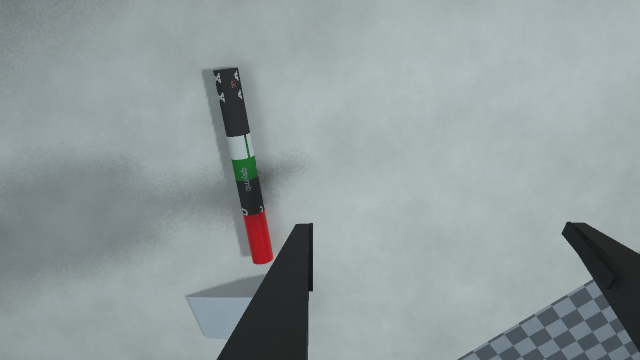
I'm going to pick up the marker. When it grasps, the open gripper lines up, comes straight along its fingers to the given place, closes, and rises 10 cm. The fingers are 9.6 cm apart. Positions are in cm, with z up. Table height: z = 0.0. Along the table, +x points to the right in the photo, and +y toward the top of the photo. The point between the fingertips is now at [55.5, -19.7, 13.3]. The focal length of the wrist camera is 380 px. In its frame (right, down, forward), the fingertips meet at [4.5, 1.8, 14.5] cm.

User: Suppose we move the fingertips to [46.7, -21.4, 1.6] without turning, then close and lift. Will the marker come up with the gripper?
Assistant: No

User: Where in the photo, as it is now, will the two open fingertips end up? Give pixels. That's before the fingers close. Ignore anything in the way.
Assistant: [185, 177] and [326, 176]

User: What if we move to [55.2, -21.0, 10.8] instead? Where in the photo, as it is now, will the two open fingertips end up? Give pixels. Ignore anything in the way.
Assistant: [305, 231] and [515, 230]

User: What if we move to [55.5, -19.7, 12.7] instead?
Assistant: [313, 221] and [554, 220]

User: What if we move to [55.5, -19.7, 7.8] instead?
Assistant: [313, 182] and [498, 181]

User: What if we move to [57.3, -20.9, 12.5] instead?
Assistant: [358, 247] and [589, 245]

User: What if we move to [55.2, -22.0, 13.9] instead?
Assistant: [306, 290] and [554, 288]

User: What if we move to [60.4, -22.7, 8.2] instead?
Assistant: [405, 237] and [584, 237]

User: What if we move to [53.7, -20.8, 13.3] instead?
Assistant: [267, 254] and [512, 253]

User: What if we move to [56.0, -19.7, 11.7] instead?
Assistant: [325, 211] and [552, 210]
